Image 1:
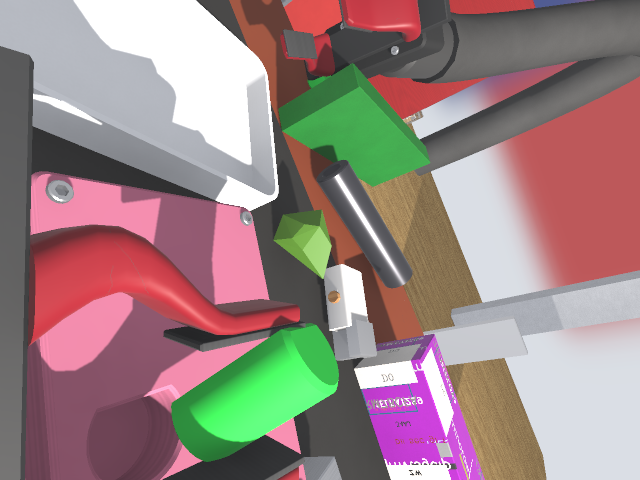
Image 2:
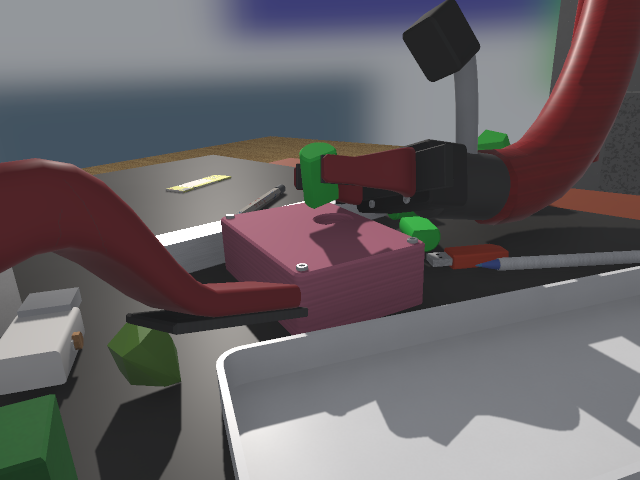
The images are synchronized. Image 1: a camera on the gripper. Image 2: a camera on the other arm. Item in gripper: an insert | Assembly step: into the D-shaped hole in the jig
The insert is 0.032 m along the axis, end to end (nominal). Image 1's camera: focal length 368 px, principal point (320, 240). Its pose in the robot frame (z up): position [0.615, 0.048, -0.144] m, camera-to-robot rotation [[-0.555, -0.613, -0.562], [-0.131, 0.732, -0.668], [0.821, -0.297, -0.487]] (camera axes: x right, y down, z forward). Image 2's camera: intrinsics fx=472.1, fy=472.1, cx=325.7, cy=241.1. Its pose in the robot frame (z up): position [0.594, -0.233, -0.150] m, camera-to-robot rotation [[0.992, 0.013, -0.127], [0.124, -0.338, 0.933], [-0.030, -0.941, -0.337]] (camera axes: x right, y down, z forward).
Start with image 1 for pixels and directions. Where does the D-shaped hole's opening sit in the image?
(142, 430)

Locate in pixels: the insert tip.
(202, 418)

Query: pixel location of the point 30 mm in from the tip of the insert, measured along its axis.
(305, 352)

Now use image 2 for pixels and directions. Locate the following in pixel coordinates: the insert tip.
(321, 200)

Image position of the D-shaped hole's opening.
(333, 218)

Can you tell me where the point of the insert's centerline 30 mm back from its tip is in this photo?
(318, 154)

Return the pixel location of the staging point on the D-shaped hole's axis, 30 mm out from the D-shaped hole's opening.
(331, 167)

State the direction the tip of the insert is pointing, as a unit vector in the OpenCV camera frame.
[0.05, 0.74, 0.67]

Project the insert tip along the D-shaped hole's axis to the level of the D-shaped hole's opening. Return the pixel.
(322, 220)

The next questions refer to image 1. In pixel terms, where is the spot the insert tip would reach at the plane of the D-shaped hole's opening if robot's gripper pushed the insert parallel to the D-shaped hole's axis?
(169, 421)

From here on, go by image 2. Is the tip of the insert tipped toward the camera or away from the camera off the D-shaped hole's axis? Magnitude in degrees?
away, 23 degrees

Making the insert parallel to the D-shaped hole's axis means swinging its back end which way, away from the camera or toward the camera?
away

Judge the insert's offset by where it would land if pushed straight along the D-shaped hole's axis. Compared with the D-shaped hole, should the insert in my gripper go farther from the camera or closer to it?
It should go farther from the camera.

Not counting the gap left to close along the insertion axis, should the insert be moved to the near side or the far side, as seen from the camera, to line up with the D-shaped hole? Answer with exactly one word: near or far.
far

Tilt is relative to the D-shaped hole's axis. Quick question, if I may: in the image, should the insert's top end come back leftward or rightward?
It should come back 2° rightward.

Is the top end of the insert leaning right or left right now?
Left

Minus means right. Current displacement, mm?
6.4 mm

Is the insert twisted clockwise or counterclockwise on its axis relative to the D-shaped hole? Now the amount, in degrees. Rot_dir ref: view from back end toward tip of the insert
counterclockwise, 1 degree

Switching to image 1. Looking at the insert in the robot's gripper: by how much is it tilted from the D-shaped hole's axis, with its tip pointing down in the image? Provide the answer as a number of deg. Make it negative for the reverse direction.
21

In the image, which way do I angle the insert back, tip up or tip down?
Tip up

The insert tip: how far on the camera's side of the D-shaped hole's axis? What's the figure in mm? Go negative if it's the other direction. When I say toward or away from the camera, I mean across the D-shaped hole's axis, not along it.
-6.9
